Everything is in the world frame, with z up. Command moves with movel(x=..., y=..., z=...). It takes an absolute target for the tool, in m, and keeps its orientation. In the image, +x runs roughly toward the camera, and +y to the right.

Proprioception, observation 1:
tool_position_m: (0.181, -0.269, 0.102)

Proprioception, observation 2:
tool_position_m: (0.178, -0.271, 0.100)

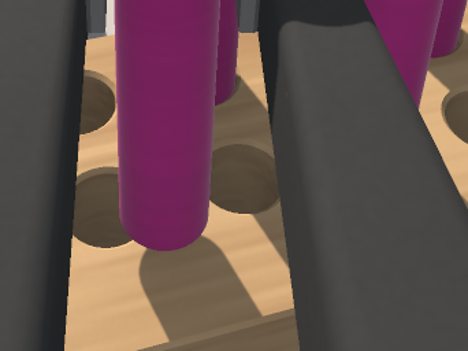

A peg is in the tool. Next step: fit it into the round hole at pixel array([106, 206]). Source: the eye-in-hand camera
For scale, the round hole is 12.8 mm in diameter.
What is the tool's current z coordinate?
0.100
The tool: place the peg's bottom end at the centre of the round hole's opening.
movel(x=0.173, y=-0.279, z=0.096)
